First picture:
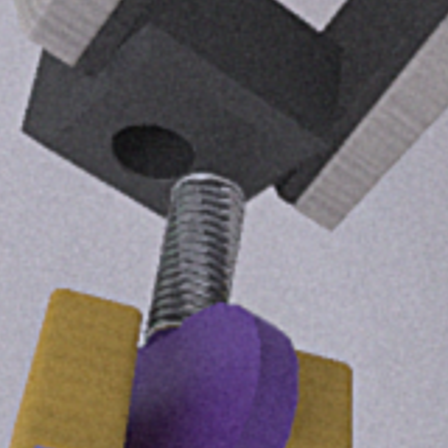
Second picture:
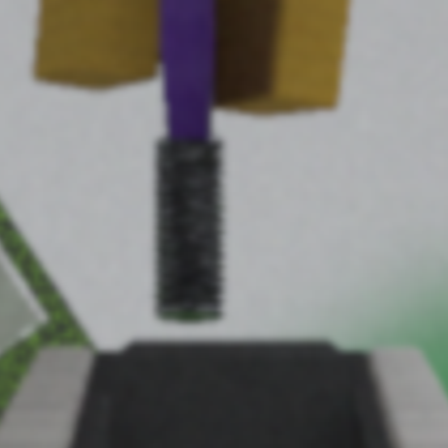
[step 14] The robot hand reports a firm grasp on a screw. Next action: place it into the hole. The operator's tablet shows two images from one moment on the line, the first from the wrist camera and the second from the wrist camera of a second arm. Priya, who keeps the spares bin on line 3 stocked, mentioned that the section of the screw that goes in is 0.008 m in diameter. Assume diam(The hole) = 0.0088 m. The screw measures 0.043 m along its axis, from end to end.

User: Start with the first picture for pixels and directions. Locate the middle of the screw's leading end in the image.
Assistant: (209, 195)

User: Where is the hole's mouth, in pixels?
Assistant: (153, 153)

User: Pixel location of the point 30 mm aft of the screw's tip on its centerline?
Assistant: (165, 440)

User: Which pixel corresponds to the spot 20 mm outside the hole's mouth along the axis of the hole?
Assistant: (121, 308)

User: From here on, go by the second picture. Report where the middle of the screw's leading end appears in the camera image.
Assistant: (189, 317)

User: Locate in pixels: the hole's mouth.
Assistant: (241, 358)

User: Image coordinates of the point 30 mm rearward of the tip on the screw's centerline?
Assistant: (190, 49)

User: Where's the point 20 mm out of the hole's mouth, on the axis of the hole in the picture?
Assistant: (241, 181)

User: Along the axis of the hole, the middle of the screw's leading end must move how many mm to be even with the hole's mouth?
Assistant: 3.9 mm

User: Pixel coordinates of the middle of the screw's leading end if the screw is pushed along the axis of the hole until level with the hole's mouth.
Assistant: (189, 353)

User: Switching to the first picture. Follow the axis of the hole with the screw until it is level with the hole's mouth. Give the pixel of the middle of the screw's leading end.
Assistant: (215, 166)

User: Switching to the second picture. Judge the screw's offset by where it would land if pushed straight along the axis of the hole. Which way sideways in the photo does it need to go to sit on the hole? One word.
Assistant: right

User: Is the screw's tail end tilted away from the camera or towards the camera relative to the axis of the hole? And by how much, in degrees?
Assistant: 0°

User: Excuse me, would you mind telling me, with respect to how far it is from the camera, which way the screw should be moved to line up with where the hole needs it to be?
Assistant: Farther from the camera

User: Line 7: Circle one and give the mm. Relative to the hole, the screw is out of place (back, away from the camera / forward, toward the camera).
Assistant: Forward, toward the camera, 3.4 mm

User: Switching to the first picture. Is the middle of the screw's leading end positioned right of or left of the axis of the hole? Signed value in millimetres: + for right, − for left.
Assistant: 6.6

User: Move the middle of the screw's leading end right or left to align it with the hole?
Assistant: left
